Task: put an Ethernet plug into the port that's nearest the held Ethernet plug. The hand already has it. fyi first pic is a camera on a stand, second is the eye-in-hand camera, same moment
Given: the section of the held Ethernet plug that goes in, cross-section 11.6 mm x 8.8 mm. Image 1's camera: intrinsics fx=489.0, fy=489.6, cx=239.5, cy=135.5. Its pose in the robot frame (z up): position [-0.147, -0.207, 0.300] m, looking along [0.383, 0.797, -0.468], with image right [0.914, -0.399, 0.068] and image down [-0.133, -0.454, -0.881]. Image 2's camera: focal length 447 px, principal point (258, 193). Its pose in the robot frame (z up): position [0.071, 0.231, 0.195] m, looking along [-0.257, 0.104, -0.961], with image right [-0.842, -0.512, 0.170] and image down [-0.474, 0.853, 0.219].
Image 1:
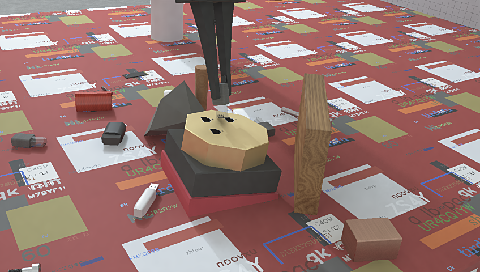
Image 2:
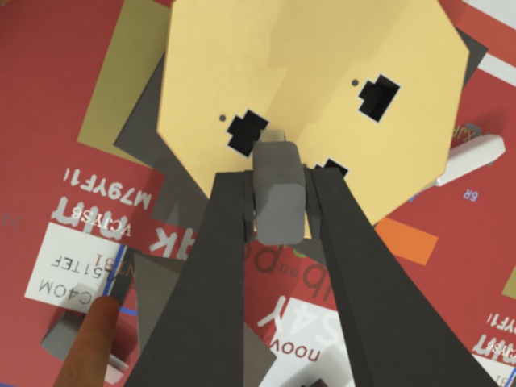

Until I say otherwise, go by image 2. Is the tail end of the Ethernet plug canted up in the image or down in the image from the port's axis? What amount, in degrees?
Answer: Down, 21 degrees

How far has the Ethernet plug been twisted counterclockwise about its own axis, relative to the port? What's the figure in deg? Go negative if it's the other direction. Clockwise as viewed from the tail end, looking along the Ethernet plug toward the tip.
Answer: 33

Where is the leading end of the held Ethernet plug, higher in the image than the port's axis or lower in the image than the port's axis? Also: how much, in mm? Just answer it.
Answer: Lower, 4.1 mm

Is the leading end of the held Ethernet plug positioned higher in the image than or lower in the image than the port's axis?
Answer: Lower

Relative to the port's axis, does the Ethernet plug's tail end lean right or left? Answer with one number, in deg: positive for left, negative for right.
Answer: 1

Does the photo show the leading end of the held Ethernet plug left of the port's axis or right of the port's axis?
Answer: Right

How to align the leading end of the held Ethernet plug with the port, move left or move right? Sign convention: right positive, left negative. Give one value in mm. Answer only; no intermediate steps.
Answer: -7.1
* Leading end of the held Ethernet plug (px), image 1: (222, 117)
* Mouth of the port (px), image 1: (228, 119)
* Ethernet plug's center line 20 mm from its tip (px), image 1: (220, 99)
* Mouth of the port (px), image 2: (248, 133)
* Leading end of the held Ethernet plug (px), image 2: (272, 148)
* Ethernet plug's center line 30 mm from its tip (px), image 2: (278, 199)
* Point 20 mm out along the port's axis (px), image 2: (250, 134)
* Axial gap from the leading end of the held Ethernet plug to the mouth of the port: 2.2 mm
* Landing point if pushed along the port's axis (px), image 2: (272, 147)
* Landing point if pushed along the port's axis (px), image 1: (222, 119)
